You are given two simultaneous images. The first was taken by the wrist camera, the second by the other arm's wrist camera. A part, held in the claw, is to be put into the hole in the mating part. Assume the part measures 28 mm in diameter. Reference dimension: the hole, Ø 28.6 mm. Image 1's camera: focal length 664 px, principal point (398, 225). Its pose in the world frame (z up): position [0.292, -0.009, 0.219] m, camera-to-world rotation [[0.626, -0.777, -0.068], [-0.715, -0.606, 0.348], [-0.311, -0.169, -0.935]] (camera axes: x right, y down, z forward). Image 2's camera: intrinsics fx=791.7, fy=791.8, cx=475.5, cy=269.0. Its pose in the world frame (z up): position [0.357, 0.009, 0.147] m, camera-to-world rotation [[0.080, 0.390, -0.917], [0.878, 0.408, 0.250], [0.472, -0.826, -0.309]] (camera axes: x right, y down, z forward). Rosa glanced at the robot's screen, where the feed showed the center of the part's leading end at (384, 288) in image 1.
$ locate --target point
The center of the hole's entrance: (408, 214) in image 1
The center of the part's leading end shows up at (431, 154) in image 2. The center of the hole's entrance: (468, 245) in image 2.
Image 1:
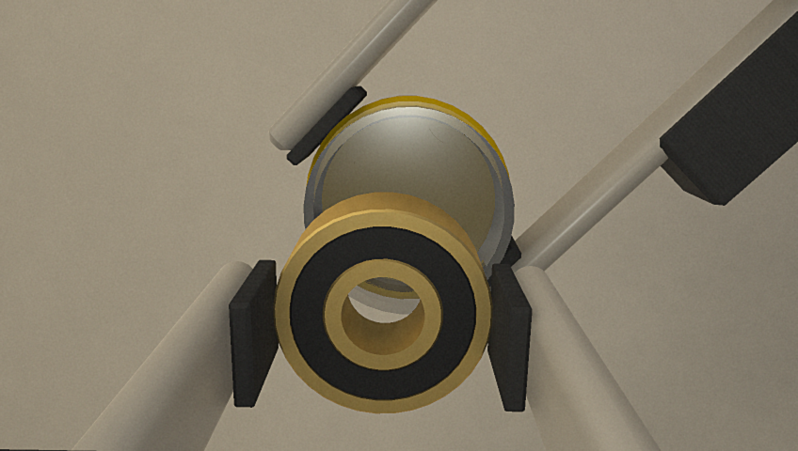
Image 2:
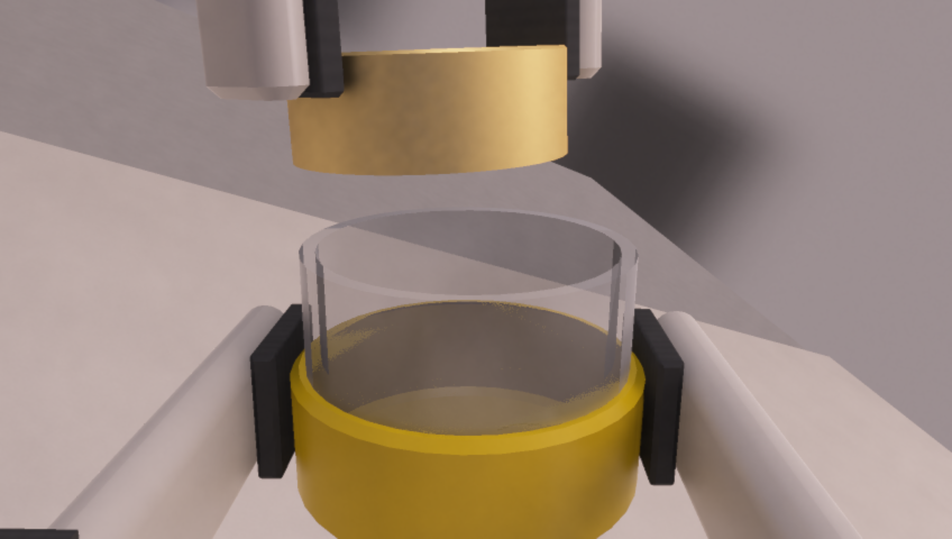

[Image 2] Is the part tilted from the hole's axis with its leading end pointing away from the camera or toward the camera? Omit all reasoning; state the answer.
Toward
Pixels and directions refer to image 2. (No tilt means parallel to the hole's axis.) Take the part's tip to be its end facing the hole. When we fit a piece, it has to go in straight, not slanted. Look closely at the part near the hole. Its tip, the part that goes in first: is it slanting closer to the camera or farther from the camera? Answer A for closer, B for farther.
A
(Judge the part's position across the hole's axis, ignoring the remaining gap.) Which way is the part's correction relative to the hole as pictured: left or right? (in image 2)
Right
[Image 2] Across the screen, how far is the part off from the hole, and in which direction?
4 mm to the left
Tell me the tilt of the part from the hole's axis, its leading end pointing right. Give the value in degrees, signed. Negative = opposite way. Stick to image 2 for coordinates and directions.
2
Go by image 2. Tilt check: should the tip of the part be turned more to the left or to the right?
left
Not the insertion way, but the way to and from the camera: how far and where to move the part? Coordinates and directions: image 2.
9 mm closer to the camera
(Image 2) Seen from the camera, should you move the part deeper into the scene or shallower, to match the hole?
Shallower
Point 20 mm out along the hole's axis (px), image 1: (410, 244)
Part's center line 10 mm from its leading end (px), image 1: (383, 315)
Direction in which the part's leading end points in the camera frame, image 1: [0.00, -0.26, 0.97]
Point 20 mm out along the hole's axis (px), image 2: (470, 23)
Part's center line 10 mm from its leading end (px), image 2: (426, 54)
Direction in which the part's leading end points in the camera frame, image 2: [0.03, 0.96, 0.26]
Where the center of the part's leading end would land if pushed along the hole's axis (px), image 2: (431, 221)
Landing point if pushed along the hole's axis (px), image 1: (386, 274)
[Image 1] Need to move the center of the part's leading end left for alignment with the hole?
No
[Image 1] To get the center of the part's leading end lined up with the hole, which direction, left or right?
Right
